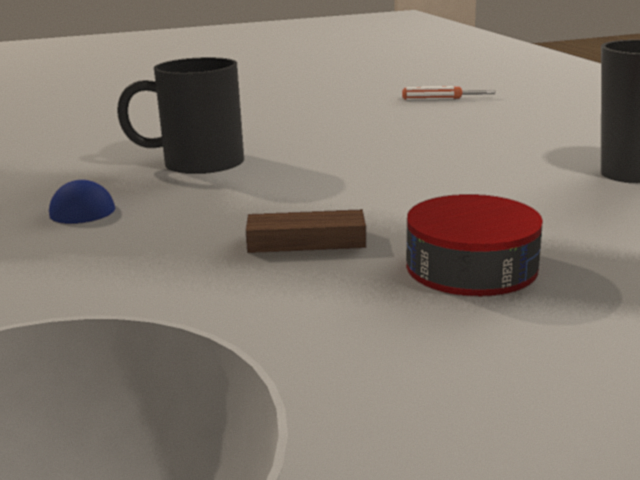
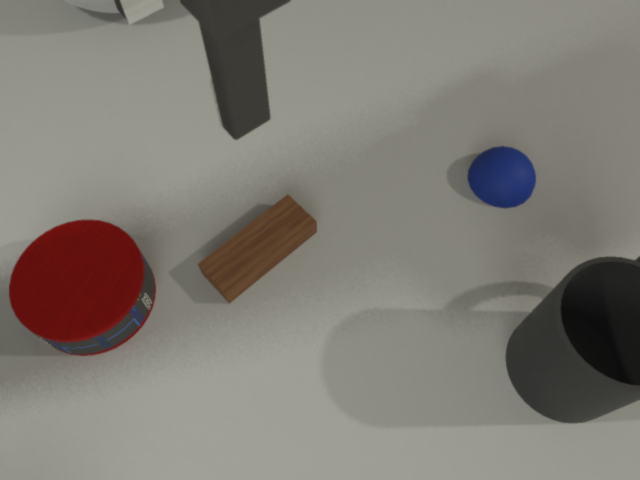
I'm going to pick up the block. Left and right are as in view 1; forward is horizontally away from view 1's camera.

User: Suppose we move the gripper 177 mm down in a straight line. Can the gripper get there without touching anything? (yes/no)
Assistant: yes
